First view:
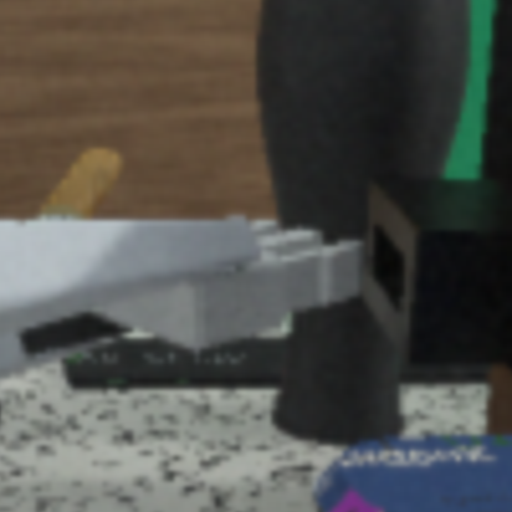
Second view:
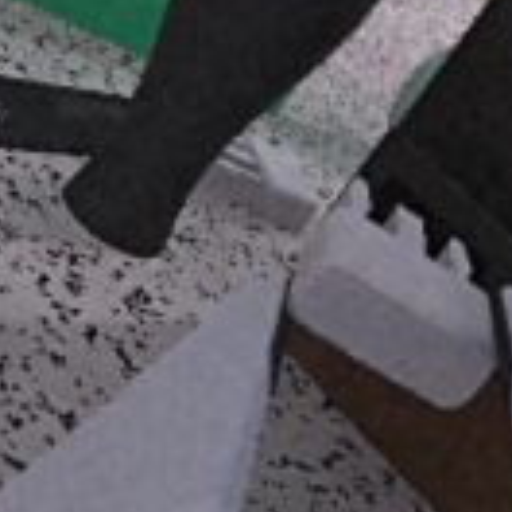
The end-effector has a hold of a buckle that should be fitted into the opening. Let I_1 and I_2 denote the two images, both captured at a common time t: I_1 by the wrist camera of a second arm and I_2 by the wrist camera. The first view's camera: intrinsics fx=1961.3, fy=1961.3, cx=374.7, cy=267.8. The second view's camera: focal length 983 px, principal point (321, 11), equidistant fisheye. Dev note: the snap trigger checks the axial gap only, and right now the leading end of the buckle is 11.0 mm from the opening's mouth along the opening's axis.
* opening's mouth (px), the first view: (387, 266)
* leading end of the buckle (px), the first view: (313, 256)
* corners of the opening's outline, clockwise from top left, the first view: (375, 218), (406, 258), (401, 318), (371, 274)
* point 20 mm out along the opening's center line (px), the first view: (251, 264)
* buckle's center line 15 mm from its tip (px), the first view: (236, 273)
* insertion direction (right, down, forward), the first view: [0.98, 0.02, 0.20]
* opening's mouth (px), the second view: (424, 238)
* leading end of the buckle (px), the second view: (396, 231)
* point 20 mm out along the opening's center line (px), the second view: (361, 238)
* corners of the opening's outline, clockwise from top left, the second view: (392, 171), (491, 265), (456, 308), (360, 213)
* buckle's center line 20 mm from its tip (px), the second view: (394, 291)
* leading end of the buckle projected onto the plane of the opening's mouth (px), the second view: (428, 231)
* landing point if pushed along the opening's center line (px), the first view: (388, 257)

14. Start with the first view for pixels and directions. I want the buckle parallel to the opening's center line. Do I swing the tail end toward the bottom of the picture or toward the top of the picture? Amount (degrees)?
10° up

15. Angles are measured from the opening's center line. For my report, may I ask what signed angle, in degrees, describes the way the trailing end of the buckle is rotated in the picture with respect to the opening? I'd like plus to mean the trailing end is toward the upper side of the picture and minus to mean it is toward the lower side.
-10°

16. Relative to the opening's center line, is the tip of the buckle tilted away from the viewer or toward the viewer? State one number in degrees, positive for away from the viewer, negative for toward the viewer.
34

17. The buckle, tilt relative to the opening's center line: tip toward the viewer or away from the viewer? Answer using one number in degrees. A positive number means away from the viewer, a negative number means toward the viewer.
34

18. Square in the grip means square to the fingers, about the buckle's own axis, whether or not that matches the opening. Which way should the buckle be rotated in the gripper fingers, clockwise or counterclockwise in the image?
Counterclockwise

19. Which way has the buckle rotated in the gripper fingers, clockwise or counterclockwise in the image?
Clockwise

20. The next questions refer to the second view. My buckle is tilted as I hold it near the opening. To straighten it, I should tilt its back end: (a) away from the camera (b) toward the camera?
a
